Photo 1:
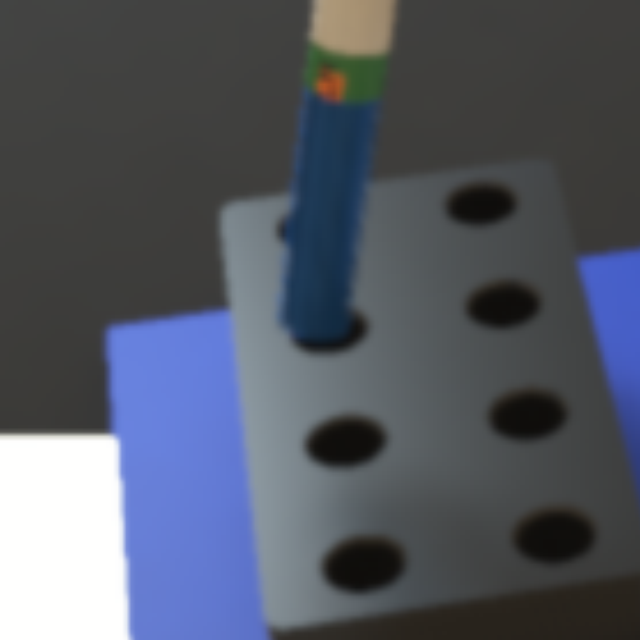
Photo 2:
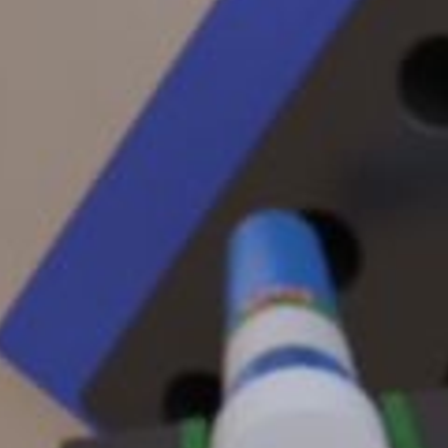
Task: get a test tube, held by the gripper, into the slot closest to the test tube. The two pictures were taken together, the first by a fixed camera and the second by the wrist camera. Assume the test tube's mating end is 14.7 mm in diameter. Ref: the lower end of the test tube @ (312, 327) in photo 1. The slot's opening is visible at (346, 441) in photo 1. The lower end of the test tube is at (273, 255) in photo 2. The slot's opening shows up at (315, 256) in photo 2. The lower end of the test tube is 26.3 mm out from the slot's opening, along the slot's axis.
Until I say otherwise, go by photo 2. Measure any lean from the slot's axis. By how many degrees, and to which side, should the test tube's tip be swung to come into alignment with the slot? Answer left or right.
19 degrees, right
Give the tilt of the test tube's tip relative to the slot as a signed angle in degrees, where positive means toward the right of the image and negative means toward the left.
-19°
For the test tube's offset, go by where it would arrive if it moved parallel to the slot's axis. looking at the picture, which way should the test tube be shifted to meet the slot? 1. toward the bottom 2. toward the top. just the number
1
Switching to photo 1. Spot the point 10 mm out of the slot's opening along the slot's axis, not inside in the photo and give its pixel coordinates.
(339, 403)
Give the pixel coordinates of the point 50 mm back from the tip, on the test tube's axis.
(343, 94)
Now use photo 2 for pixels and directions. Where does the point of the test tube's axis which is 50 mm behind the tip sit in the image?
(284, 342)
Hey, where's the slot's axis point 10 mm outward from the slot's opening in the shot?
(299, 269)
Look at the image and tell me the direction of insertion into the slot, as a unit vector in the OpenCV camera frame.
[0.26, -0.16, 0.95]
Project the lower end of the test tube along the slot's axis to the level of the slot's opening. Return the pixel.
(319, 222)
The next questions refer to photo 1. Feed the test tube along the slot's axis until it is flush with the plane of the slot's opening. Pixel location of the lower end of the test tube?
(329, 427)
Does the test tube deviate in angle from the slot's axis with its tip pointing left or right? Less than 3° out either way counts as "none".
left
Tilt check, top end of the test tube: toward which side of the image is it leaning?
Right
